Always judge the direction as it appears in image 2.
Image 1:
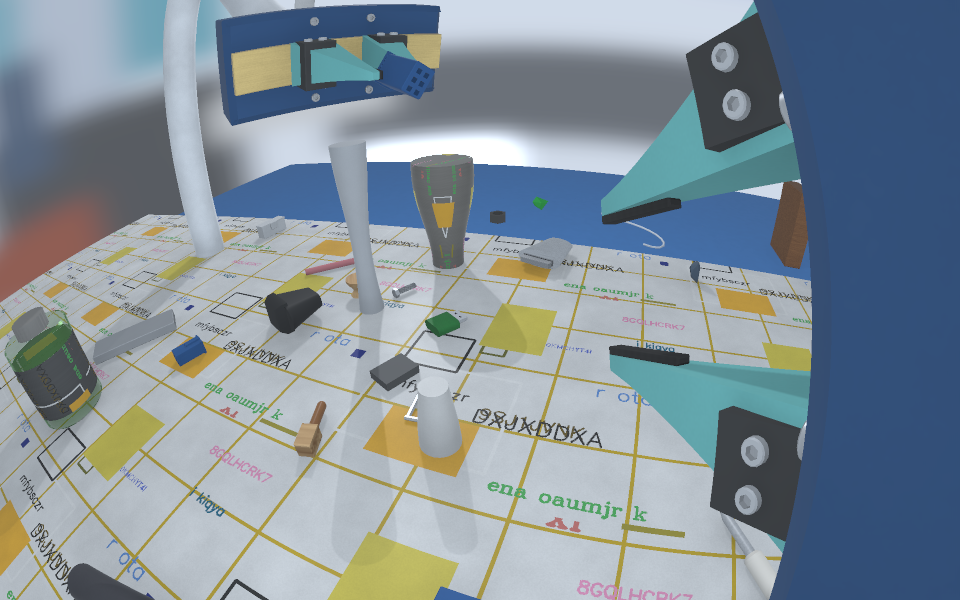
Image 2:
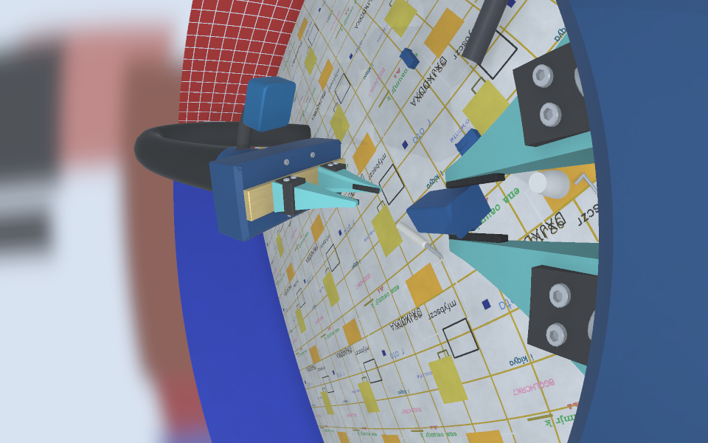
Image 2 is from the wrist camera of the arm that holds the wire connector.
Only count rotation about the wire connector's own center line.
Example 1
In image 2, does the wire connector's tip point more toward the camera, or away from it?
Away
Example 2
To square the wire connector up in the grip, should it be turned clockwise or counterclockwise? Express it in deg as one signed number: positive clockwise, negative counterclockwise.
31
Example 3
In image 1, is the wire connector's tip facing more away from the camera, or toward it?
Toward
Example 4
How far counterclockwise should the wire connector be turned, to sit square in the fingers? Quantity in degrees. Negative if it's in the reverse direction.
-31
